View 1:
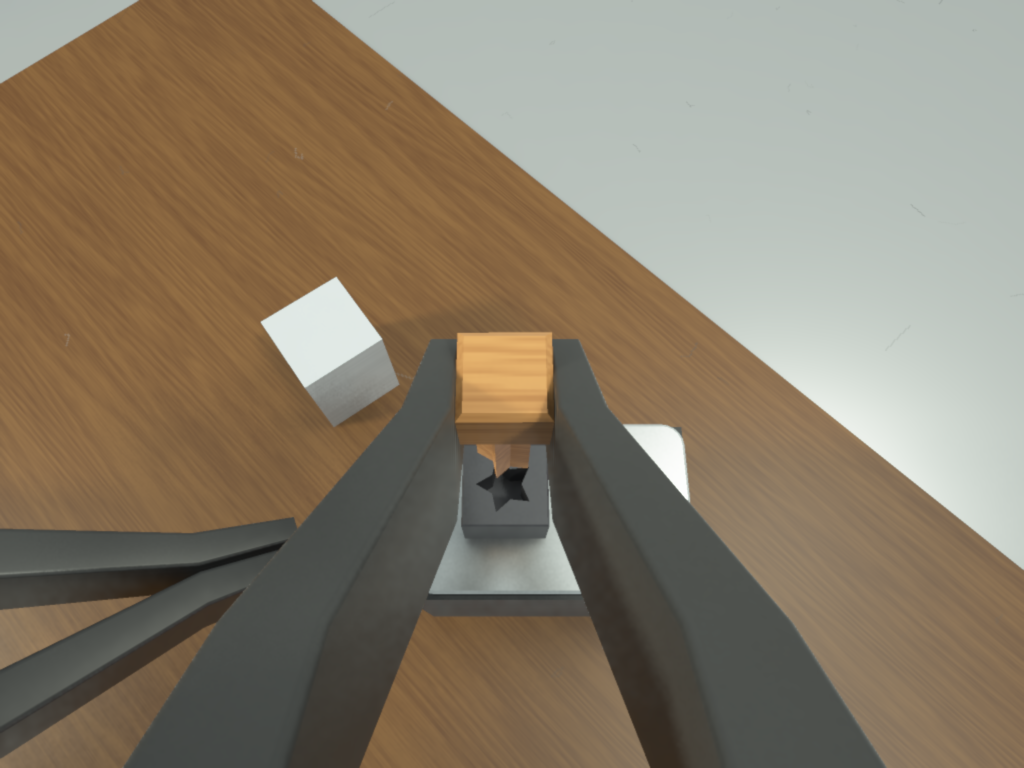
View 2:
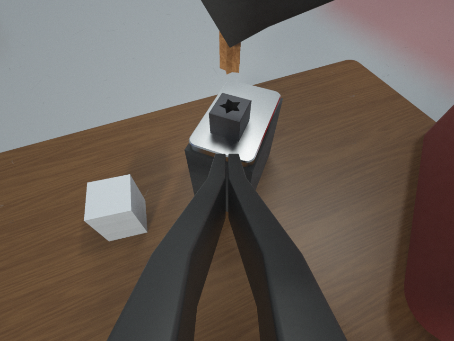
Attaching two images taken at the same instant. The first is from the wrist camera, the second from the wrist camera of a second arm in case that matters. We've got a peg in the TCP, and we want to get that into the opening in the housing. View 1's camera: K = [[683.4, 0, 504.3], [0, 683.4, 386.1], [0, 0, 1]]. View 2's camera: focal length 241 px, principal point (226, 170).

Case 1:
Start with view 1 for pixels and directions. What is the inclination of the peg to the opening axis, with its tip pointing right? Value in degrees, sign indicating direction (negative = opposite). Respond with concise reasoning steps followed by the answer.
Tip at (505, 452)
30 mm back along its center line: (504, 397)
If it were straight, that would be at (505, 397)
The difference has a component of 0.7 px left
At about 6.52 px/mm, that's 0.7 / 6.52 = 0.1 mm
Its top leans asin(0.1 / 30) = 0° that way
Final answer: 0
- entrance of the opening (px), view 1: (505, 484)
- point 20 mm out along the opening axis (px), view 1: (505, 459)
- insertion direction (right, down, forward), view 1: [0.00, 0.37, 0.93]
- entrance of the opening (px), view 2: (230, 106)
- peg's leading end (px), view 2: (230, 68)
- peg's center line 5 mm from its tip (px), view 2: (230, 59)
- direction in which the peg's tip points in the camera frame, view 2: [-0.01, 0.56, 0.83]
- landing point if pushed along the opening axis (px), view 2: (229, 106)
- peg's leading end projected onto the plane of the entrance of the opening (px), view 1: (505, 481)
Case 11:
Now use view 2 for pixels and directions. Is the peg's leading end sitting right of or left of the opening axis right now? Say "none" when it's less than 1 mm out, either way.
none
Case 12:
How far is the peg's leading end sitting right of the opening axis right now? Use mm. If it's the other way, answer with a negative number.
-0.5
